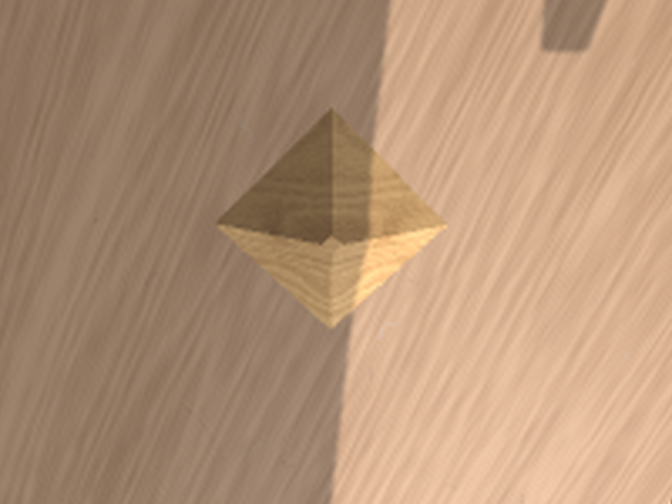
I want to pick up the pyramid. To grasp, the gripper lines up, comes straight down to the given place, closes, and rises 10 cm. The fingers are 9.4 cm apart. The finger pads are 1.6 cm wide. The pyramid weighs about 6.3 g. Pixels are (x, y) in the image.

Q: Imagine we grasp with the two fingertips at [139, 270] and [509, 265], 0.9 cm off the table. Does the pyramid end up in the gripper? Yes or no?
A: No
